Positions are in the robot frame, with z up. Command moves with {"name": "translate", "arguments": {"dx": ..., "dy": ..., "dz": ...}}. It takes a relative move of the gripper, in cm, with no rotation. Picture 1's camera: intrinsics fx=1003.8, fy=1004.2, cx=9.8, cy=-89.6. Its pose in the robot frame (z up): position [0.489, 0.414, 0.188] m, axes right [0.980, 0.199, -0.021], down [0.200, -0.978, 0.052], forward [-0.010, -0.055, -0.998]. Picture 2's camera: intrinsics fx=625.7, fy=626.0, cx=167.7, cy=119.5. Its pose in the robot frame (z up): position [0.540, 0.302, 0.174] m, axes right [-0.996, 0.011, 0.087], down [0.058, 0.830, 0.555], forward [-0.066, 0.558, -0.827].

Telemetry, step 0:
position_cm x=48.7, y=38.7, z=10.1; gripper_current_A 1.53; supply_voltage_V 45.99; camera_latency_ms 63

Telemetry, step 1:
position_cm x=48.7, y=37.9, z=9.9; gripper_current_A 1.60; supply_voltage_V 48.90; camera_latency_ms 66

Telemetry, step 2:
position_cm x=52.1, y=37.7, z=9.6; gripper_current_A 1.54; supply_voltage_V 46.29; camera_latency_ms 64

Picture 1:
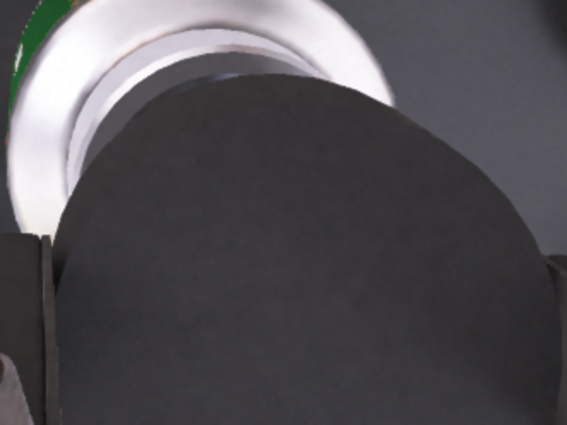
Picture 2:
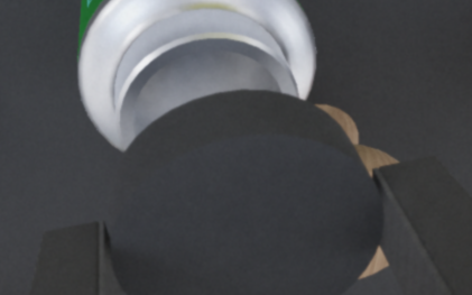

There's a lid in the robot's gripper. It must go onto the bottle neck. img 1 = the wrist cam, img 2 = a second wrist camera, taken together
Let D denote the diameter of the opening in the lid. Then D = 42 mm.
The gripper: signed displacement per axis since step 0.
x=3.4, y=-1.0, z=-0.5
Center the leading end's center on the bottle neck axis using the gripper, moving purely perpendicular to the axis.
{"name": "translate", "arguments": {"dx": 0.1, "dy": 0.1, "dz": 0.0}}
